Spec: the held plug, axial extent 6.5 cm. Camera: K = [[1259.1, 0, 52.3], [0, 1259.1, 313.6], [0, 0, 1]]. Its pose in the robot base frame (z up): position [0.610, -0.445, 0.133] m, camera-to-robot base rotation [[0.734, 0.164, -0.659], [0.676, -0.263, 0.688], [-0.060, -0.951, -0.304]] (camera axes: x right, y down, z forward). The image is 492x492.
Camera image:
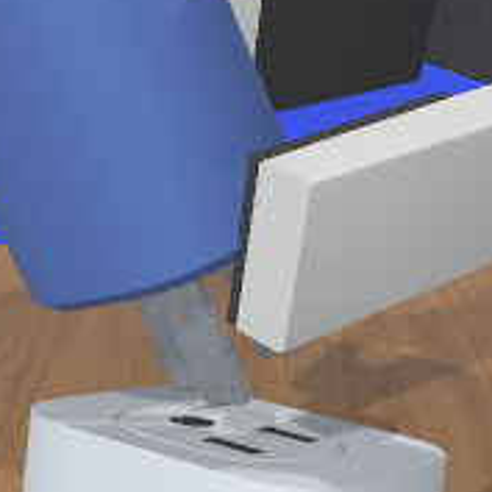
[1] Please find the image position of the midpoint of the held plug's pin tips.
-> (224, 381)
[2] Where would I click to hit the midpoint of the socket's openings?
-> (228, 430)
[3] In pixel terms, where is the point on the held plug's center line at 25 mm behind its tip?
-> (149, 210)
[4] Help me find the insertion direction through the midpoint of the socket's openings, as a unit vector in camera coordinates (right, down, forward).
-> [-0.10, 0.99, 0.14]
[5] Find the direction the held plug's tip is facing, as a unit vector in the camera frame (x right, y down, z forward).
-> [0.41, 0.88, 0.24]
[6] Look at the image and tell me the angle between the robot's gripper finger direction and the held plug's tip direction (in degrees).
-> 101
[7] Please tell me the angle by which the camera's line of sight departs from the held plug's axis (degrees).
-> 70
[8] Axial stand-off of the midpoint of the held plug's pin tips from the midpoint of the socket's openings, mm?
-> 6.2 mm
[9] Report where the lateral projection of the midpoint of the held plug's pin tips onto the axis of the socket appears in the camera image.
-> (233, 384)
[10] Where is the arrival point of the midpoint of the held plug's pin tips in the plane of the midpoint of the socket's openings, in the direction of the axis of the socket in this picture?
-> (219, 427)
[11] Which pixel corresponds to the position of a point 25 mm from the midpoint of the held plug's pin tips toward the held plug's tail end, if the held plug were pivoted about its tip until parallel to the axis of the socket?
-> (247, 190)
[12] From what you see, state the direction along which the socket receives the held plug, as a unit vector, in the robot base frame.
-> [0.00, -0.23, -0.97]
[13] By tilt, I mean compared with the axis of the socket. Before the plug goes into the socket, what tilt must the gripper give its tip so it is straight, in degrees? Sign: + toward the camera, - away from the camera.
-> +13°
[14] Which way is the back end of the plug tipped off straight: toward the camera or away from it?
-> The back end is tipped toward the camera.
